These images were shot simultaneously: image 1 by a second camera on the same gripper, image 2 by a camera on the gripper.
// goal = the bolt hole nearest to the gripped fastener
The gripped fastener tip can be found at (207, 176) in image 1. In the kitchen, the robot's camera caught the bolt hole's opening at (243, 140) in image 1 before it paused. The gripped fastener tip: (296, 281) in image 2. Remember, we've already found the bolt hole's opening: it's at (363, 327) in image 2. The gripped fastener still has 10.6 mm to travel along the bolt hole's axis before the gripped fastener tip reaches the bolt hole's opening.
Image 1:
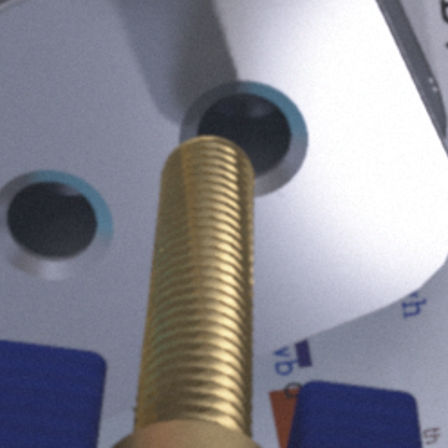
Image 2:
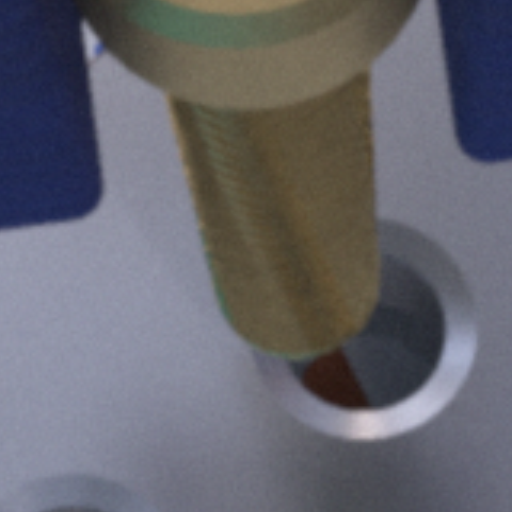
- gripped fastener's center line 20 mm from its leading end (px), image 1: (201, 275)
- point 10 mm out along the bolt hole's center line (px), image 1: (242, 183)
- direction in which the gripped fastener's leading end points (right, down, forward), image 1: [0.03, -0.59, 0.81]
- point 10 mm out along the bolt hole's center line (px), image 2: (360, 285)
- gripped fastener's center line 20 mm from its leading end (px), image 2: (282, 179)
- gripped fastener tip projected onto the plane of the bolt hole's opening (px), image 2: (302, 326)
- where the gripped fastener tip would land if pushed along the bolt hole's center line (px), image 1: (210, 131)
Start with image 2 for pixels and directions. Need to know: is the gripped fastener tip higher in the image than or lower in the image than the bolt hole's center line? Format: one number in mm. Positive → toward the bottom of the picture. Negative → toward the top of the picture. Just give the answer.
-0.1
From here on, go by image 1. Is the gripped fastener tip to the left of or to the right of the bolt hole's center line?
left
